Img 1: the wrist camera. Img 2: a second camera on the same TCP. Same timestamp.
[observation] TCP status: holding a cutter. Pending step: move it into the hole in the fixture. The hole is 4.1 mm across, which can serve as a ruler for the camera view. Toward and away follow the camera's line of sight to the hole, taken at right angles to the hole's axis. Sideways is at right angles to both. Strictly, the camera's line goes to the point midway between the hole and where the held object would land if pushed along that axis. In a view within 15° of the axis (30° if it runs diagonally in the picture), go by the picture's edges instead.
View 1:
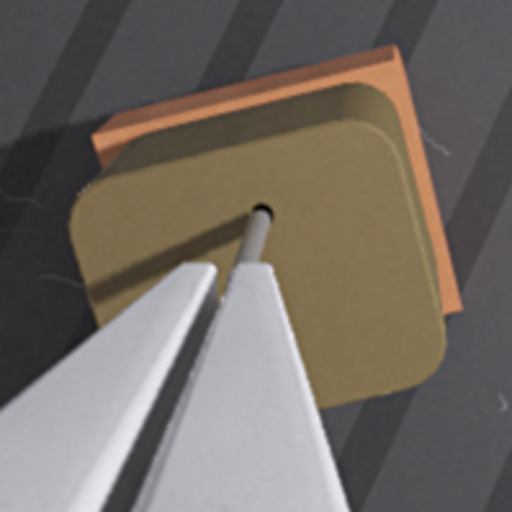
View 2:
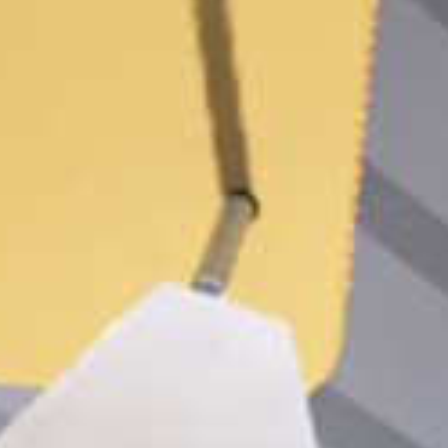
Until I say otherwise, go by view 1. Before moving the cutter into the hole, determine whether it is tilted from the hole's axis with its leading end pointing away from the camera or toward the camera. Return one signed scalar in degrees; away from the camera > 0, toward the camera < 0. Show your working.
Leading end at (259, 220)
10 mm back along its center line: (252, 242)
If it were straight, that would be at (253, 237)
The difference has a component of 5.1 px away from the camera
At about 5.81 px/mm, that's 5.1 / 5.81 = 0.9 mm
Its tail end leans asin(0.9 / 10) = 5° that way, so its leading end points toward the camera
=> -5
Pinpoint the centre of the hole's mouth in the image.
(260, 215)
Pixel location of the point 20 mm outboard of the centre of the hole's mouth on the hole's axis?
(247, 251)
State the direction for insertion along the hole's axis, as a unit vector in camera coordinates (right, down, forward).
[-0.02, -0.19, 0.98]
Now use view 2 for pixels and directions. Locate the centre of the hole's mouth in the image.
(241, 206)
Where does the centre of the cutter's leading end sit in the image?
(236, 209)
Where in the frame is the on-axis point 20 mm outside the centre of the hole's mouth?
(232, 282)
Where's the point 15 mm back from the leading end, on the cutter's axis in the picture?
(219, 260)
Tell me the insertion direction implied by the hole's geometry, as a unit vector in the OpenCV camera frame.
[-0.08, -0.32, 0.94]
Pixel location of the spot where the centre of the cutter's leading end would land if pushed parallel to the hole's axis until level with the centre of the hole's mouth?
(237, 204)
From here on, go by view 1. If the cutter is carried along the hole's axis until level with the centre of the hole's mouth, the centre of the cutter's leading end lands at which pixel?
(260, 218)
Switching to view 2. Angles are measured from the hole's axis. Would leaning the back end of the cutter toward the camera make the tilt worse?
Yes
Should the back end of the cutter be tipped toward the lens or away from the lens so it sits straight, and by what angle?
Away from the lens, 2°
